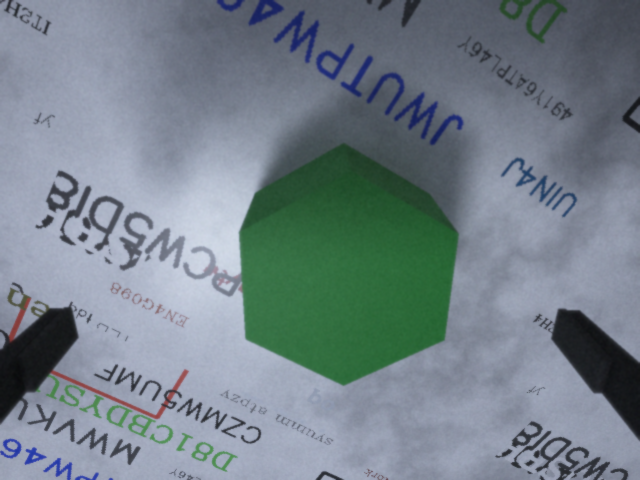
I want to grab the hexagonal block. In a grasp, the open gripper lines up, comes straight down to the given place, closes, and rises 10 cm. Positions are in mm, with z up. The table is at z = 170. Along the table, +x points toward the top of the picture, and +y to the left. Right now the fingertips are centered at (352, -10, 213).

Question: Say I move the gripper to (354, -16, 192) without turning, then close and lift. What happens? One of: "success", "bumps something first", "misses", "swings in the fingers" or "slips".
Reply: success
